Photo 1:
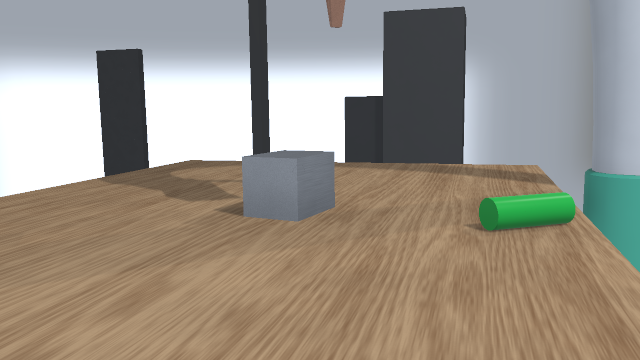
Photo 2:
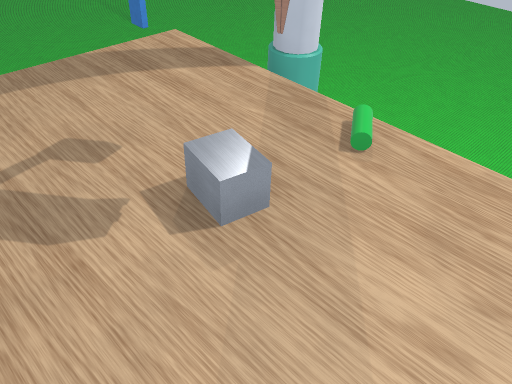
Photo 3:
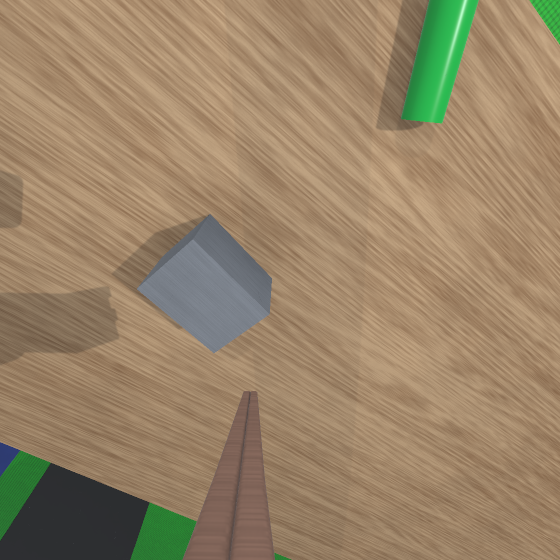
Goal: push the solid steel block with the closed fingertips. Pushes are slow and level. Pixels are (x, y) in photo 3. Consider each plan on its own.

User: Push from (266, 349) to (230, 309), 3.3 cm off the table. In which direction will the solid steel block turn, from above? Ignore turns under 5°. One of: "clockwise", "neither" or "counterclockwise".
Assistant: neither

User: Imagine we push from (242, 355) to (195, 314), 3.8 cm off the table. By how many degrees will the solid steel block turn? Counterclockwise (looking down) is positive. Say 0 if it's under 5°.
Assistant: -27

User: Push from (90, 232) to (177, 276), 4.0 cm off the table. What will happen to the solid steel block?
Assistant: It slides along with almost no turn.
